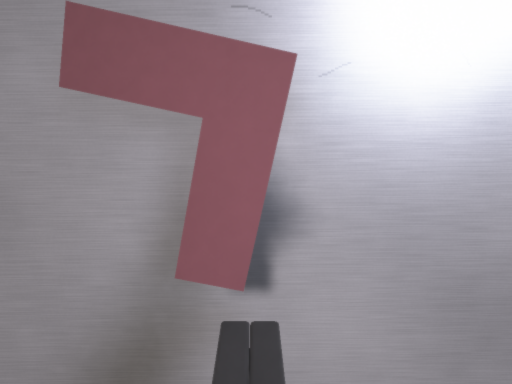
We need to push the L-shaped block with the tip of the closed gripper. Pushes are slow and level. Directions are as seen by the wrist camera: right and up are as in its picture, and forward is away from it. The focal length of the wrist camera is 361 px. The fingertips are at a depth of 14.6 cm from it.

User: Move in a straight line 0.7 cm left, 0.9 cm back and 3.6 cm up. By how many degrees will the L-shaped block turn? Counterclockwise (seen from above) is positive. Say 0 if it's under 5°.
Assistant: 0

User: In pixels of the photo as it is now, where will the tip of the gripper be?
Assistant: (231, 250)

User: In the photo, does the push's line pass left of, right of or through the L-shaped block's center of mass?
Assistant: Through it

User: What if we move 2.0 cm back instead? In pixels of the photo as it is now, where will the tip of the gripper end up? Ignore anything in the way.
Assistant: (249, 359)

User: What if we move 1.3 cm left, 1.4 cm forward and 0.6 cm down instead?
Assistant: (221, 337)
